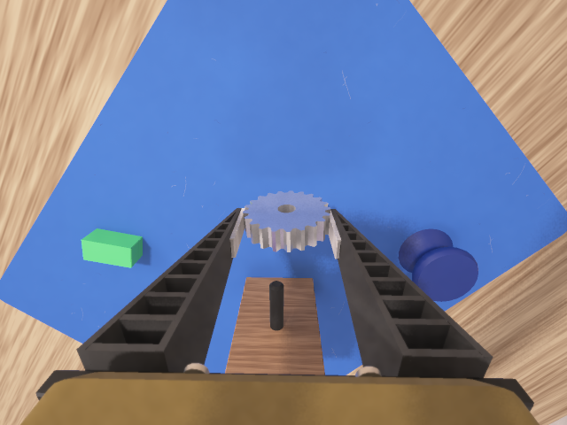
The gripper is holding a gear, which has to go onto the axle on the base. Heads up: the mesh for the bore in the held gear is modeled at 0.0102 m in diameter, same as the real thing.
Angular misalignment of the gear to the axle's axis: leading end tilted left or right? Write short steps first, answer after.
Leading end at (287, 226)
10 mm back along its center line: (286, 211)
If it were straight, that would be at (287, 211)
The difference has a component of 0.7 px left
At about 1.77 px/mm, that's 0.7 / 1.77 = 0.4 mm
Its tail end leans asin(0.4 / 10) = 2° that way, so its leading end points right
=> right
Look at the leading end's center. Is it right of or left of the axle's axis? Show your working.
Leading end at (287, 226), axle at (276, 283)
Gap along the axis ≈ 46.9 mm
Pushed straight on, it lands at (286, 291)
Its miss has a component of 10.0 px right
Scale that way ≈ 1.51 px/mm
Offset = 10.0 / 1.51 = 6.6 mm
=> right
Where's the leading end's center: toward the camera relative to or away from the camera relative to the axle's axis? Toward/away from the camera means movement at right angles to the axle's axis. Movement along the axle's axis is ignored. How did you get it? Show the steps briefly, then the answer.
Leading end at (287, 226), axle at (276, 283)
Gap along the axis ≈ 46.9 mm
Pushed straight on, it lands at (286, 291)
Its miss has a component of 7.4 px toward the camera
Scale that way ≈ 0.99 px/mm
Offset = 7.4 / 0.99 = 7.5 mm
=> toward
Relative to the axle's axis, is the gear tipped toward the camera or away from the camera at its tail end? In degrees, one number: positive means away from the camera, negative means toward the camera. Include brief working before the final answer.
If it were straight, the gear would be seen about 63° from end-on
It's seen about 58° from end-on
Its tail end leans 63 - 58 = 5° toward the camera, so its leading end points away from the camera
=> -5
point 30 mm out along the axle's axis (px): (276, 245)
